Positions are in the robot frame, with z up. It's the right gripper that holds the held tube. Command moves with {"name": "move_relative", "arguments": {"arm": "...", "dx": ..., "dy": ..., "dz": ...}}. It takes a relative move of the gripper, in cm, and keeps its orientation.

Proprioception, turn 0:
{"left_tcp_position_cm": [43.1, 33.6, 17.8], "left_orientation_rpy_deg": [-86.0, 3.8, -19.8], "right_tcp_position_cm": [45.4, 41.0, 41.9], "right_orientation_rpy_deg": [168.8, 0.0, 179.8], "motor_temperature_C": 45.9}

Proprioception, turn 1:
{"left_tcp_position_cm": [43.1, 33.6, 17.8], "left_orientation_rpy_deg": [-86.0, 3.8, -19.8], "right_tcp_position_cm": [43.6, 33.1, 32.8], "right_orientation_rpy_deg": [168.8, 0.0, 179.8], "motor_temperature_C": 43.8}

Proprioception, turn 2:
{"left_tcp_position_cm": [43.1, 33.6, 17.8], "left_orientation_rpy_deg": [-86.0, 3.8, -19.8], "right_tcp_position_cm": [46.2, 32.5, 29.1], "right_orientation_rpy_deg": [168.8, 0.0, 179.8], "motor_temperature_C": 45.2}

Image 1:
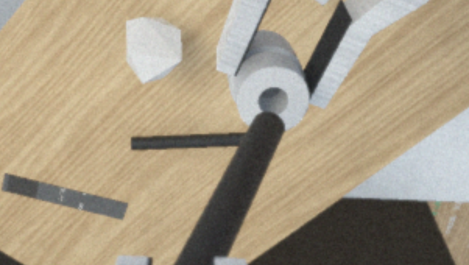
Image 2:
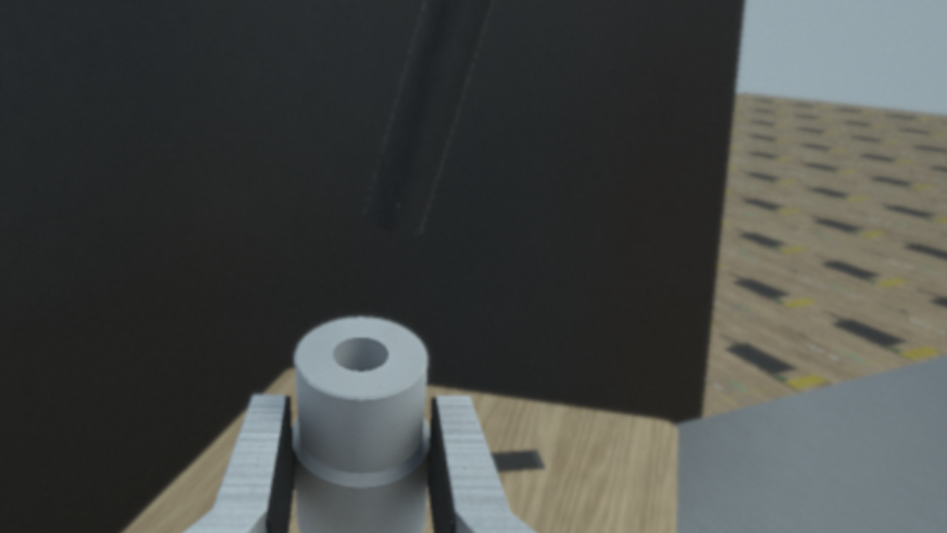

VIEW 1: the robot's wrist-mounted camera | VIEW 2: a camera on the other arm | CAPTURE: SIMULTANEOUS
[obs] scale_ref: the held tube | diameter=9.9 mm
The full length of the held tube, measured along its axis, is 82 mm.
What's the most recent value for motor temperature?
45.2 C
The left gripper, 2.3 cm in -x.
{"name": "move_relative", "arguments": {"arm": "left", "dx": -2.3, "dy": 0.0, "dz": 0.0}}
